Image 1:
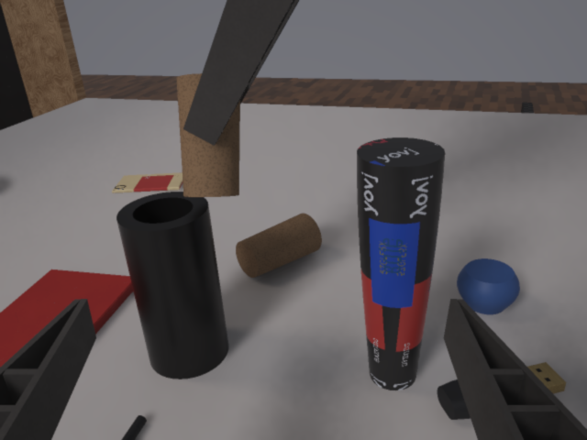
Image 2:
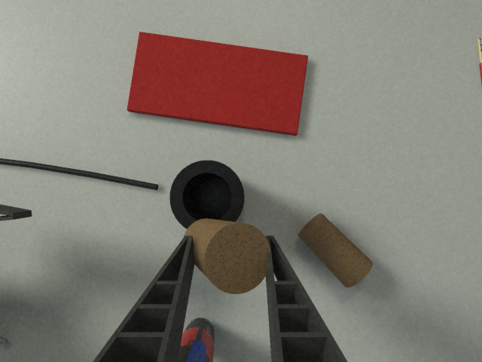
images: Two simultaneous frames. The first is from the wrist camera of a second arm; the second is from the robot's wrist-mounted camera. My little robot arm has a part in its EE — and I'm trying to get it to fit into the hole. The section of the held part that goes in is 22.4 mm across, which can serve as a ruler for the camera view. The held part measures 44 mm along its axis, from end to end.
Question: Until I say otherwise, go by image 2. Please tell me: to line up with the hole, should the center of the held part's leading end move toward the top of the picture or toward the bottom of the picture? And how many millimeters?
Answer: Up, 20.1 mm
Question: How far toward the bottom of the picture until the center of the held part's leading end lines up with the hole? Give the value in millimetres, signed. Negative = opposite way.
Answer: -20.1
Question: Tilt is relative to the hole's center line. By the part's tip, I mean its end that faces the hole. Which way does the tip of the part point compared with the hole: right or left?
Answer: Left
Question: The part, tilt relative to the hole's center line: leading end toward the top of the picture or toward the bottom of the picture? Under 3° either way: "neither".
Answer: neither
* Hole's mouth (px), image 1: (163, 209)
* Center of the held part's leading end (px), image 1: (211, 195)
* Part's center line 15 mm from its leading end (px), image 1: (210, 156)
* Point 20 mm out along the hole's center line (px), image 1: (154, 161)
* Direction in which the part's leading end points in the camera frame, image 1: [0.01, 0.99, 0.10]
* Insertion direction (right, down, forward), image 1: [0.06, 0.89, 0.45]
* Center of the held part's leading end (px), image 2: (206, 241)
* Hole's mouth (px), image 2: (207, 197)
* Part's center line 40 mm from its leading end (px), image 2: (235, 256)
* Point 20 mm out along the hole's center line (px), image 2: (201, 197)
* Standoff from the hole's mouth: 5.7 mm
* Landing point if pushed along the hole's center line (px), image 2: (207, 240)
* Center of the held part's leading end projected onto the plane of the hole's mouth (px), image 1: (213, 208)
